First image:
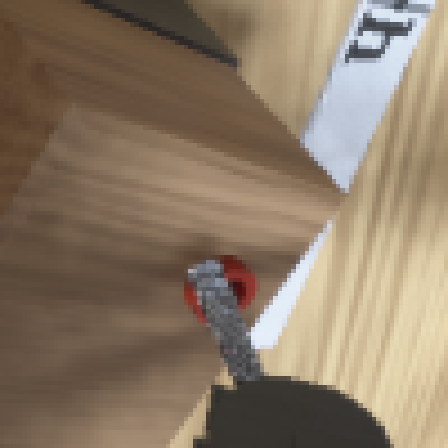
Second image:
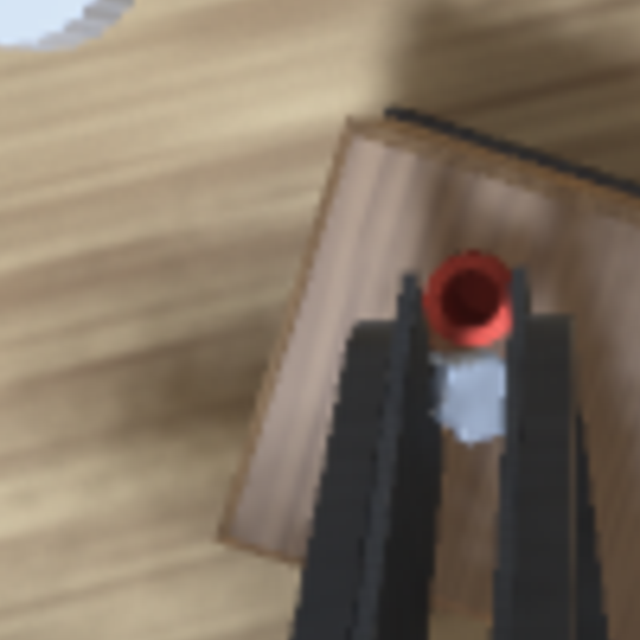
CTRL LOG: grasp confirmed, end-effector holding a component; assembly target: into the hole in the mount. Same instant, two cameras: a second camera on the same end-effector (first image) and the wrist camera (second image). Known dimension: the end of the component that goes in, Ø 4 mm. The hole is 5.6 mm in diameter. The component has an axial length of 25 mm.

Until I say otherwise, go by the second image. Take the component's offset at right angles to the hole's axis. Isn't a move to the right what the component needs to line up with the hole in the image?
Yes

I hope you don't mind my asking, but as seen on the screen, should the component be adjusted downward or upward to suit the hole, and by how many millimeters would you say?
Upward, 5 mm

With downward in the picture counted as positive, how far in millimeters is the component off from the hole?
+5 mm

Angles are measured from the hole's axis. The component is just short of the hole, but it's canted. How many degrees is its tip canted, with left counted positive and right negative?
+22°

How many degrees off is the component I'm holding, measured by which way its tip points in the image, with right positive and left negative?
-22°
